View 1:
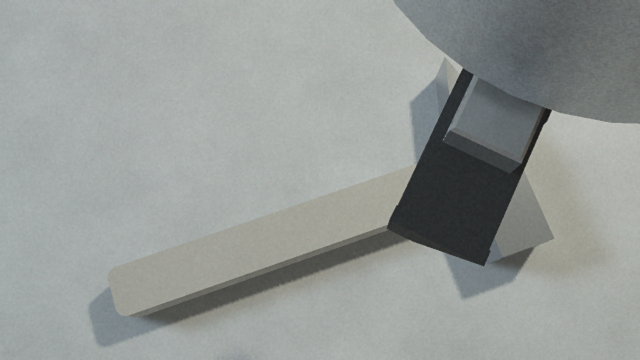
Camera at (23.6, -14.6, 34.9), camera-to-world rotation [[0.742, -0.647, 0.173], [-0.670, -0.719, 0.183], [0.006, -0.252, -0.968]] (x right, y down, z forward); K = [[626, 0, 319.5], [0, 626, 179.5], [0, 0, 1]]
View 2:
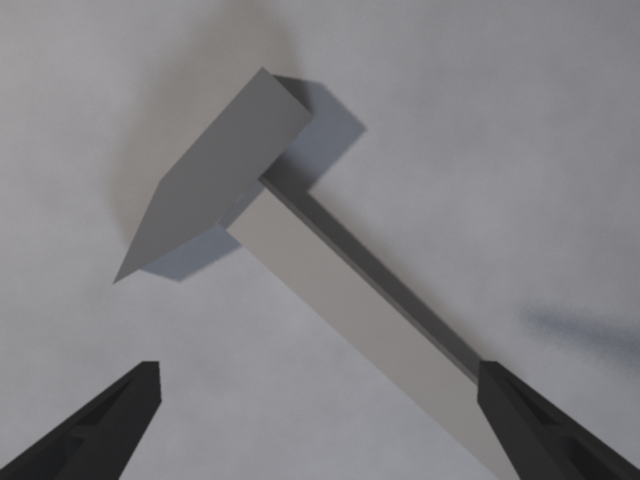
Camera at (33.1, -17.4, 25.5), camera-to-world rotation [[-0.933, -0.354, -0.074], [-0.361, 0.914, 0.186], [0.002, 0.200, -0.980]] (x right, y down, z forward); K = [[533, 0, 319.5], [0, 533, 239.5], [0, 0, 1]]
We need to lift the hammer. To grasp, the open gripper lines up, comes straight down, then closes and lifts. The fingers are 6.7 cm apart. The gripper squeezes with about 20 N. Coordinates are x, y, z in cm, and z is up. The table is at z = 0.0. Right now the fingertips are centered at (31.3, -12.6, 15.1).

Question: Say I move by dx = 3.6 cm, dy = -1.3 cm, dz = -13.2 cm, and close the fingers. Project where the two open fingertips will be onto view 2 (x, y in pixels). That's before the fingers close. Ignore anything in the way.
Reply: (178, 192) and (329, 192)

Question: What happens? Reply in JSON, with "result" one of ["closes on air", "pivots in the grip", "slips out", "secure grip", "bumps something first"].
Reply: {"result": "bumps something first"}

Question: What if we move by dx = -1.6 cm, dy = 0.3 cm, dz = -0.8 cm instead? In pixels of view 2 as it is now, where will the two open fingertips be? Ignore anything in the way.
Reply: (232, 401) and (525, 401)

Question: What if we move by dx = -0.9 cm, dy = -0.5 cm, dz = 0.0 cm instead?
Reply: (209, 376) and (527, 376)
